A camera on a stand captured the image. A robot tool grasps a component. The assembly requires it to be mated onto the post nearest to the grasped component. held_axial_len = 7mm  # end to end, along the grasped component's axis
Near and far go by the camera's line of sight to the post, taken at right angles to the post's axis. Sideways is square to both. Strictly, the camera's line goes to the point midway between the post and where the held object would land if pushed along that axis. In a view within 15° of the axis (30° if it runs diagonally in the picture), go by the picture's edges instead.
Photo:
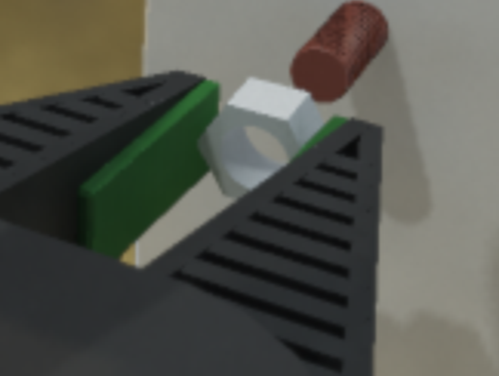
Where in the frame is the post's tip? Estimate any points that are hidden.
[318, 76]
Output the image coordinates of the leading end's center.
[277, 130]
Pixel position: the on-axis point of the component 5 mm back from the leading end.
[260, 151]
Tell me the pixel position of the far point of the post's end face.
[301, 96]
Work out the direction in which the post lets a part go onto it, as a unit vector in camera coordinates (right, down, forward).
[0.47, -0.43, 0.77]
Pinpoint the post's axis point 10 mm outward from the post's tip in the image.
[289, 110]
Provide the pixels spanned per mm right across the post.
8.1
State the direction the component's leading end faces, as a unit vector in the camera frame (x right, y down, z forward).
[0.50, -0.48, 0.72]
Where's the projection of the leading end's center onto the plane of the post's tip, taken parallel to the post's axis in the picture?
[317, 83]
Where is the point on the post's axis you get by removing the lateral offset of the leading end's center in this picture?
[278, 122]
